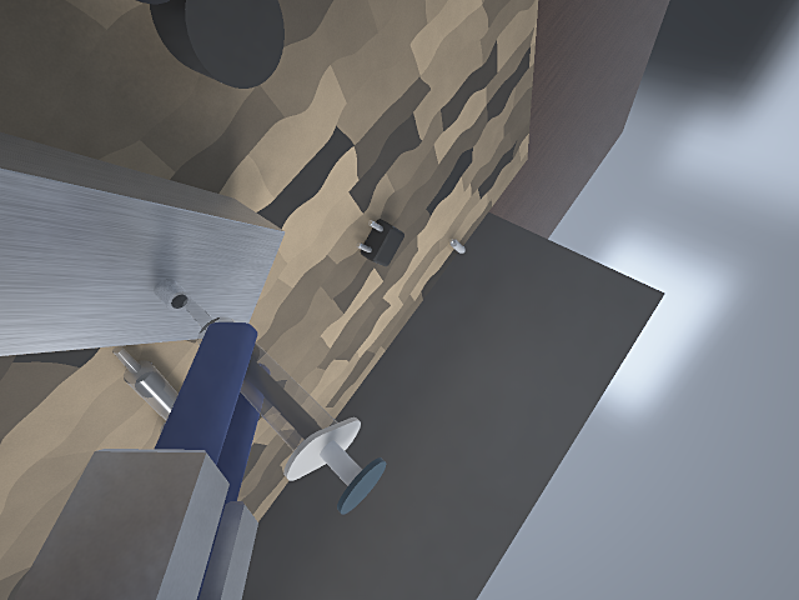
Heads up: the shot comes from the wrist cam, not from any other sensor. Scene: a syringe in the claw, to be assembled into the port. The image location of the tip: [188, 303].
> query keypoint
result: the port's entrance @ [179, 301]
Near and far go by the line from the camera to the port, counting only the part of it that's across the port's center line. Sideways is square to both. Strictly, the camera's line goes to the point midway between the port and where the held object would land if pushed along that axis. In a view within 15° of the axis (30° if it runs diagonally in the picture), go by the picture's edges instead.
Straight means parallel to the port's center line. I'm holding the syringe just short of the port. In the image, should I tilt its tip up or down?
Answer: Down
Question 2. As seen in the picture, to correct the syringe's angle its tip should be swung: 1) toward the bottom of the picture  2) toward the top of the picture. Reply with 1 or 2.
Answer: 1
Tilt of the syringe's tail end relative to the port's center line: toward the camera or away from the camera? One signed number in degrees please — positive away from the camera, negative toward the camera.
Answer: 0
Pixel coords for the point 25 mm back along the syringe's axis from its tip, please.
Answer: [224, 341]
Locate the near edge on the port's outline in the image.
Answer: [174, 297]
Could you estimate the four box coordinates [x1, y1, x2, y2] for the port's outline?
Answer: [171, 294, 187, 308]
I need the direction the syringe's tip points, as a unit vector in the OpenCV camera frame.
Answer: [-0.74, -0.52, 0.44]
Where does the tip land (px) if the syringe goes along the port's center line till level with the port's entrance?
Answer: [184, 299]
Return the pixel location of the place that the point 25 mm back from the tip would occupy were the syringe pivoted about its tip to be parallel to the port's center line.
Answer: [227, 339]
